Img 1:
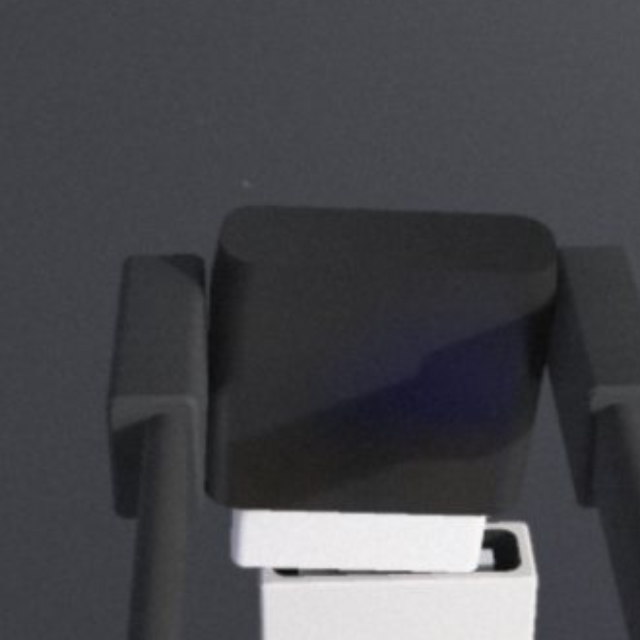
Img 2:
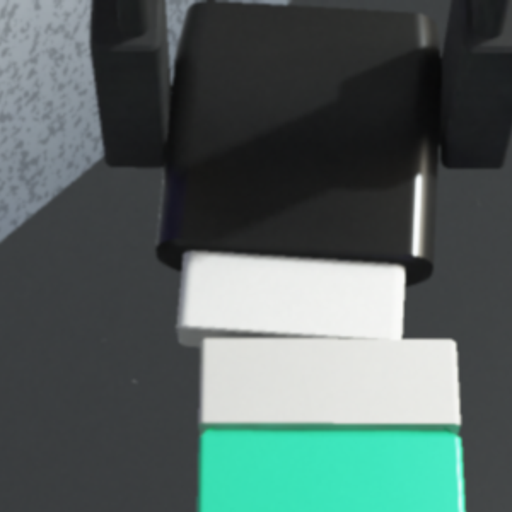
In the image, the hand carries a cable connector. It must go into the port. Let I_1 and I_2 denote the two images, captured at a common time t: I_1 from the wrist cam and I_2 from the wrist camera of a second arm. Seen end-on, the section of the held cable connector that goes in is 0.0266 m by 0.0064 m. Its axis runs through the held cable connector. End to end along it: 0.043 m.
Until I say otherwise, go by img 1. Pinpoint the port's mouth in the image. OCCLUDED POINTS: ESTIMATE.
x=395, y=552
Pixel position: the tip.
x=354, y=547
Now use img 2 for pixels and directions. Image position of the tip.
x=288, y=344
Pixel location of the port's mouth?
x=326, y=356
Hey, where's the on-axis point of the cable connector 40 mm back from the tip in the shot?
x=309, y=49
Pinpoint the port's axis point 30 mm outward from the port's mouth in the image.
x=323, y=147
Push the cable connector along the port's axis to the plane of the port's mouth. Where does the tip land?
x=288, y=354
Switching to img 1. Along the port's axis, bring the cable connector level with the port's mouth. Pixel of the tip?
x=354, y=557
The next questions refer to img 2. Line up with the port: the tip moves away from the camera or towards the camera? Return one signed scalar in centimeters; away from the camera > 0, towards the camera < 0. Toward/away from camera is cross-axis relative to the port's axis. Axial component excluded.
0.08
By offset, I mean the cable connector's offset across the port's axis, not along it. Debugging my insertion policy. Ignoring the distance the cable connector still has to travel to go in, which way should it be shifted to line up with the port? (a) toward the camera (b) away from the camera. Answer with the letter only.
b
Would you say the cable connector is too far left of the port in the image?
Yes
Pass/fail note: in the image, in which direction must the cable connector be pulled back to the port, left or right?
Right
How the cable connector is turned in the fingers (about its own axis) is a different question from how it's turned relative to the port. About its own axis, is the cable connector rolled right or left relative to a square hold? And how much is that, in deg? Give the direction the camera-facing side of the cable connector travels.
left, 0.2°
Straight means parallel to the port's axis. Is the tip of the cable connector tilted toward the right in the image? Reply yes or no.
no
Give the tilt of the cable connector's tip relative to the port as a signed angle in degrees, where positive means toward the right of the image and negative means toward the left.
-4.2°
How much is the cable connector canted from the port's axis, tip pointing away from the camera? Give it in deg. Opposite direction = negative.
7.0
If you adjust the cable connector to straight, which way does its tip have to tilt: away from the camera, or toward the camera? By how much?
Toward the camera, 7.0 degrees
